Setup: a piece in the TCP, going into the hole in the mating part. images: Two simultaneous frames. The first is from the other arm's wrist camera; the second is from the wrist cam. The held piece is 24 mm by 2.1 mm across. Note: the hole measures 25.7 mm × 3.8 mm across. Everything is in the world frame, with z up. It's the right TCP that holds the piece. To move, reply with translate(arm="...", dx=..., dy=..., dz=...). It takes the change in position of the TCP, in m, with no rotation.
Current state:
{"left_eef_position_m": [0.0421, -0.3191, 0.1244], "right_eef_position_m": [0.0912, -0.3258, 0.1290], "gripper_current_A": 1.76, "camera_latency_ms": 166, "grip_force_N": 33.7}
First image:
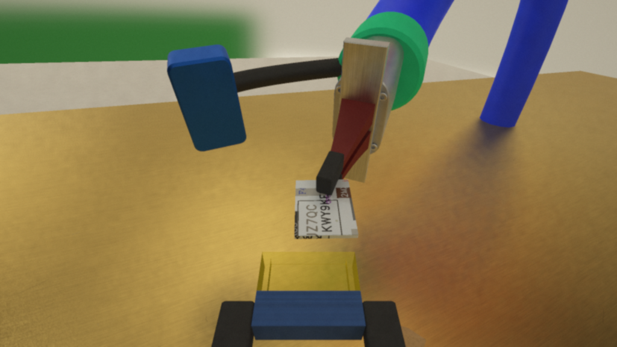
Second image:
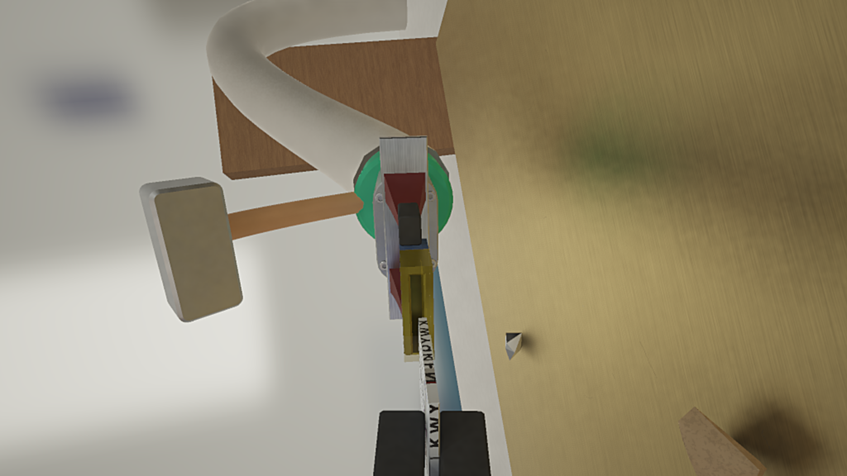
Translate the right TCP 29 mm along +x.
translate(arm="right", dx=0.0290, dy=0.0000, dz=0.0000)
